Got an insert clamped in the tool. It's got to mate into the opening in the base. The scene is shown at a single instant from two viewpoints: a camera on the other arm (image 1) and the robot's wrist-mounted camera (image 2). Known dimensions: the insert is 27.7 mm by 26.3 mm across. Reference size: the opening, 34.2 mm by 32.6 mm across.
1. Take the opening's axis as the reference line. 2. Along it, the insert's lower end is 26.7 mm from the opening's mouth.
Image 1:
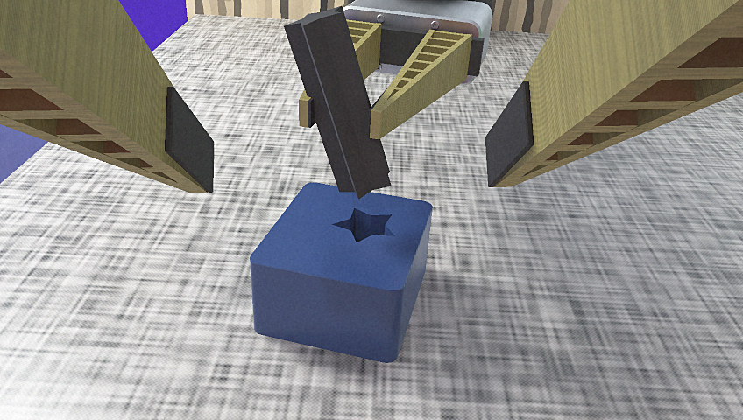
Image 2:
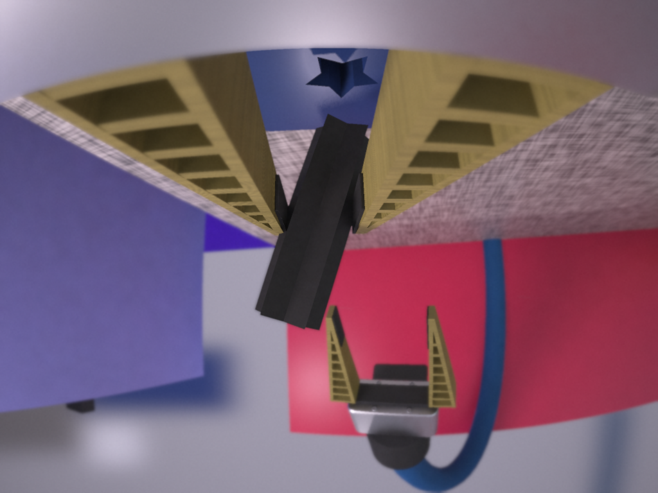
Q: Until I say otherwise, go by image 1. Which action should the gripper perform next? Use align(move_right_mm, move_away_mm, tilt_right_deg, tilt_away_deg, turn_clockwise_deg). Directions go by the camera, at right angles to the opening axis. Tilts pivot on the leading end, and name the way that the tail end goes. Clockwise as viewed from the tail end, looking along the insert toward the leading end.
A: align(0.3, 5.3, 18, -3, -2)

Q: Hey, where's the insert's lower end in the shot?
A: (367, 184)

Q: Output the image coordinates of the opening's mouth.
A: (366, 224)

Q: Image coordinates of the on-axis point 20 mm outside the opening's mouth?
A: (367, 191)

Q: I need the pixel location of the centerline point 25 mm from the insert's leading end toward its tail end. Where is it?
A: (353, 138)

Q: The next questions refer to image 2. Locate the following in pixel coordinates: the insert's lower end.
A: (346, 131)

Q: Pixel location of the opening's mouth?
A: (342, 76)

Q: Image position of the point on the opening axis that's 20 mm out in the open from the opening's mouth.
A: (343, 112)

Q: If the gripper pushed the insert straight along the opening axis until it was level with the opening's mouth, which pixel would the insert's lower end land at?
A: (343, 83)

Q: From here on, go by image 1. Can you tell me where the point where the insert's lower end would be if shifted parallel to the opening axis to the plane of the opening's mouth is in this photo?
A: (365, 230)
